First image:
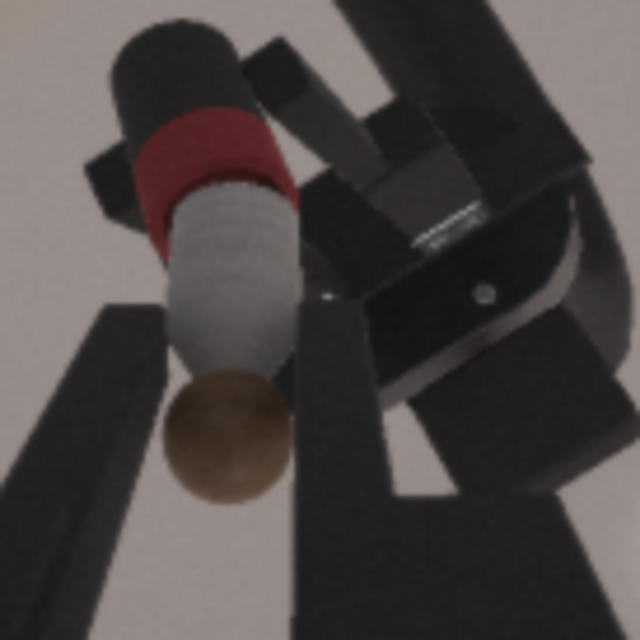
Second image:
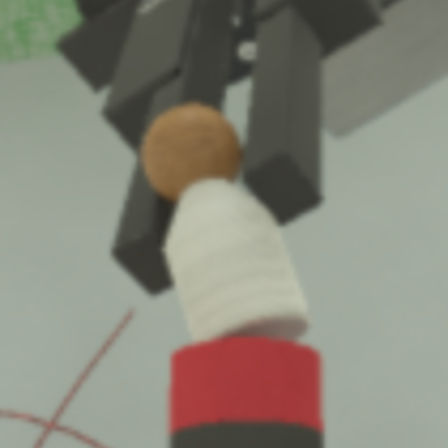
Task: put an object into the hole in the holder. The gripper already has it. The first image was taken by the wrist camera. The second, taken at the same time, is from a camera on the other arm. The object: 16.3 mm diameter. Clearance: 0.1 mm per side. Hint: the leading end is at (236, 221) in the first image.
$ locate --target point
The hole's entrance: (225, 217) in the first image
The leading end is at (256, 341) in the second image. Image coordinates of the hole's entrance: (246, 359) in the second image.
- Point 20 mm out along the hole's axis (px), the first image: (264, 328)
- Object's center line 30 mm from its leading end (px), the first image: (228, 433)
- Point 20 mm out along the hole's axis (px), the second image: (244, 223)
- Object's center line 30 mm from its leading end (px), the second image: (193, 156)
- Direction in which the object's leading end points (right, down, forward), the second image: [0.32, 0.90, -0.31]
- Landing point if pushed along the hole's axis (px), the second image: (256, 360)
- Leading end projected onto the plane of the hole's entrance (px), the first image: (231, 208)

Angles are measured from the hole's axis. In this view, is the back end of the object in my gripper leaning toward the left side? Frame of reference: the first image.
Yes

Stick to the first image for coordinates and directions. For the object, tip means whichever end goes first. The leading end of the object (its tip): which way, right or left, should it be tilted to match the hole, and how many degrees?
Left, 17°

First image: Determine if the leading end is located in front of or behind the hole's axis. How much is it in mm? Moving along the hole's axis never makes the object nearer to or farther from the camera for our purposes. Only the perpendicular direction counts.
In front, 1.1 mm

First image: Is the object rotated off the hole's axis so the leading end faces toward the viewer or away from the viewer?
Toward

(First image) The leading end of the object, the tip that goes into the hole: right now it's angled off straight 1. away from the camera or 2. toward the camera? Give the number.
2

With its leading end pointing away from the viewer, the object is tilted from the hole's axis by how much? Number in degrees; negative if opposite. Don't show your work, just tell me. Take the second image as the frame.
-2

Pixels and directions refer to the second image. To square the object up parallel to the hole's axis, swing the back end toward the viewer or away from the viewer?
Toward

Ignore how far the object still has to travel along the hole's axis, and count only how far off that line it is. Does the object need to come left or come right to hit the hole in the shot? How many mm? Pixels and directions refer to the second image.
Left, 1.5 mm

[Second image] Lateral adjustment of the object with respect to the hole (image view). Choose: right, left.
Left

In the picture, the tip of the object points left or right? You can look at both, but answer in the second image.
right

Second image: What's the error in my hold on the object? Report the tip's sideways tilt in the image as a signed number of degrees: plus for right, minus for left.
17°
